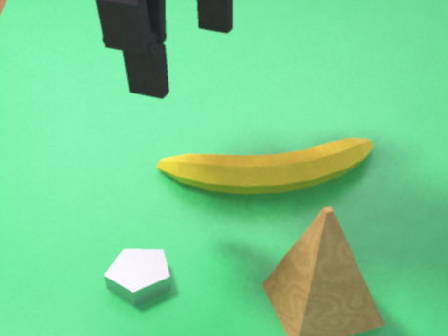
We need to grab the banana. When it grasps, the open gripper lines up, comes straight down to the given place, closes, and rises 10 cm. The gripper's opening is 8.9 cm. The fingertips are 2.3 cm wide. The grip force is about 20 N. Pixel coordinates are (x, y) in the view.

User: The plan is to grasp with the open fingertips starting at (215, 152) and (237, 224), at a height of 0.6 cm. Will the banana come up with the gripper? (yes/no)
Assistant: yes
